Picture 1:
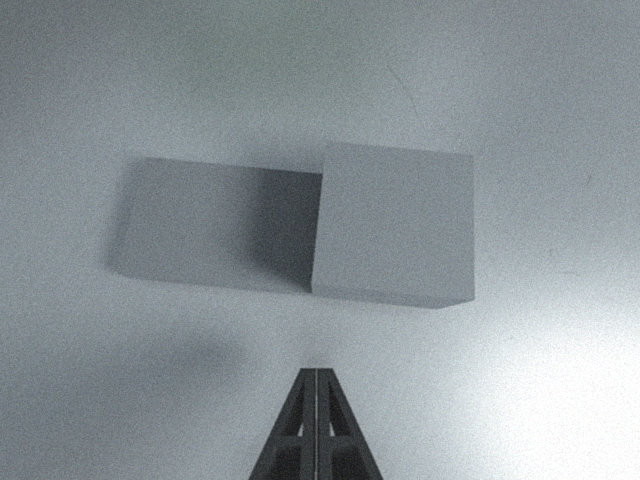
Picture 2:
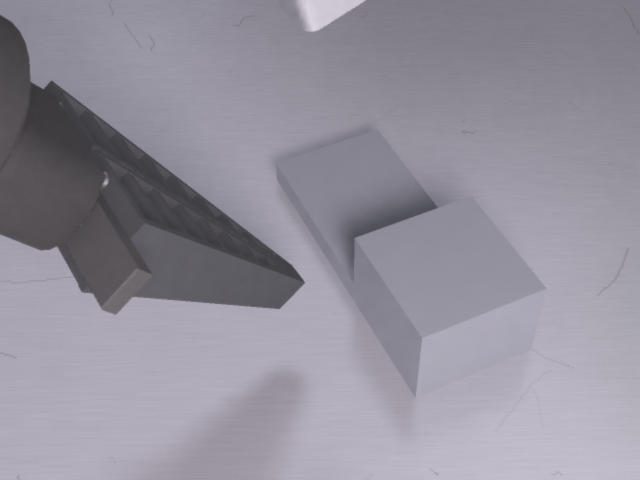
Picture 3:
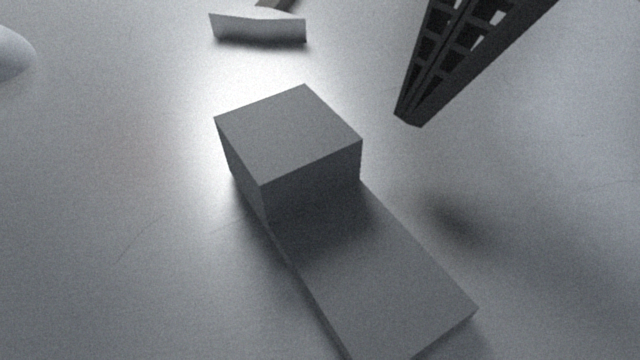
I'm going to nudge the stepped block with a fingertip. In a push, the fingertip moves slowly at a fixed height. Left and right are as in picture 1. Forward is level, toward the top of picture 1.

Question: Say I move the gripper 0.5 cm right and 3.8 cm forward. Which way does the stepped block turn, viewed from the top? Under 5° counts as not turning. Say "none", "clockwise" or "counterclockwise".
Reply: none
